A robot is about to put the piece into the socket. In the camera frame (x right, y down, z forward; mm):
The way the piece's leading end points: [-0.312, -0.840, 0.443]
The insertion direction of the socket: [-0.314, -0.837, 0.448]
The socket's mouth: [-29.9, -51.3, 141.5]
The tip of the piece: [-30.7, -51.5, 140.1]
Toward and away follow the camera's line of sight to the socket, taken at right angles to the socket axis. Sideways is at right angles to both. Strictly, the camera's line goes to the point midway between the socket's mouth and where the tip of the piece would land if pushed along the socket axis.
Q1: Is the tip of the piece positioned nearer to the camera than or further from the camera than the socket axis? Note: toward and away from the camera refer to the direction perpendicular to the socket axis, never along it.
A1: Nearer
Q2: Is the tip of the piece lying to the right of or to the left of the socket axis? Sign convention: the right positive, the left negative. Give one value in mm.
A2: -0.8
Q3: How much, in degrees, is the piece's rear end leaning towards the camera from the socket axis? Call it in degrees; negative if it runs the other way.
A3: 0
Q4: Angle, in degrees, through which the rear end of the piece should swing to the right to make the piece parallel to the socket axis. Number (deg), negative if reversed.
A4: 0
